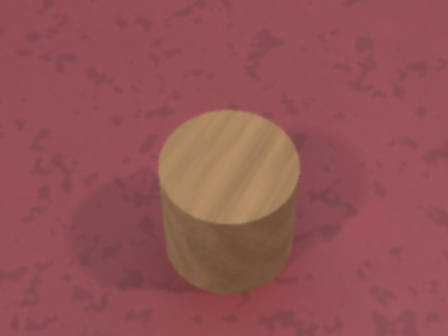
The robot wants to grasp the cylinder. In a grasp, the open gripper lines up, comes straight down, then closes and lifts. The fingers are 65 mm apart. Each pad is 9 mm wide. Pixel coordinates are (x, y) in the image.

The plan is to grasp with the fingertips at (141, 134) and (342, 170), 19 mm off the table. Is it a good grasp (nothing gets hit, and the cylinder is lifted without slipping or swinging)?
No
